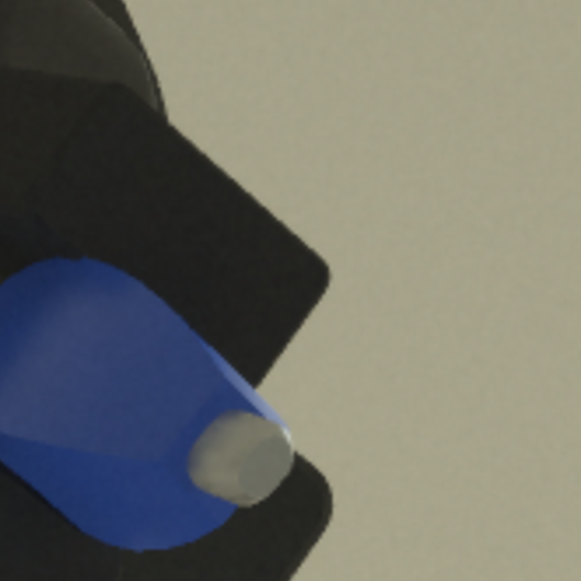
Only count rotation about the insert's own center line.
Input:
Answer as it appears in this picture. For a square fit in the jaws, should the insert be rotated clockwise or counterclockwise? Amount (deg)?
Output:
Counterclockwise, 4°
